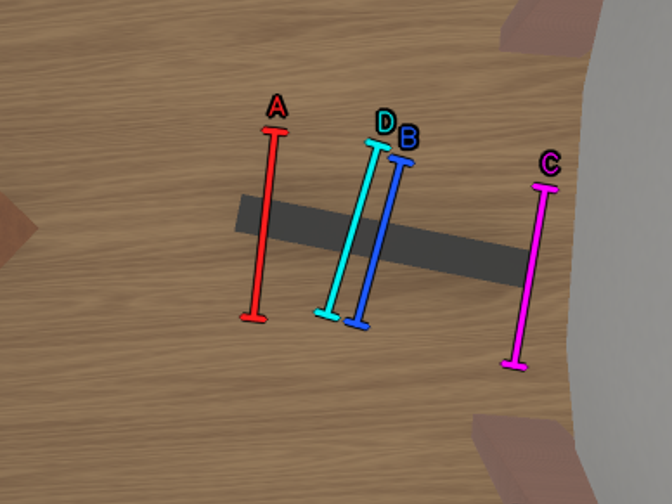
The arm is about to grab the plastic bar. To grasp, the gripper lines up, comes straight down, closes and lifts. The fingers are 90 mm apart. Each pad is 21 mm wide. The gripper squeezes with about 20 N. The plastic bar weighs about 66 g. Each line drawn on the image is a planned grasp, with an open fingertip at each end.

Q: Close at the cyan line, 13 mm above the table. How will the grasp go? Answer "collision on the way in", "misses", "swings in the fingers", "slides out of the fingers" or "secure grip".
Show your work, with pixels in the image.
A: Open fingertips: (327, 314) and (378, 145)
Way in: clear.
The fingers overlap it by 14 mm from their tips.
Width at the pads: 19 mm
Once gripped, the pads press on it head-on.
Weight: about 66 g
Center of mass: (383, 240), 17 mm horizontally from the middle of where it's gripped
The pads can hold that.
Answer: secure grip
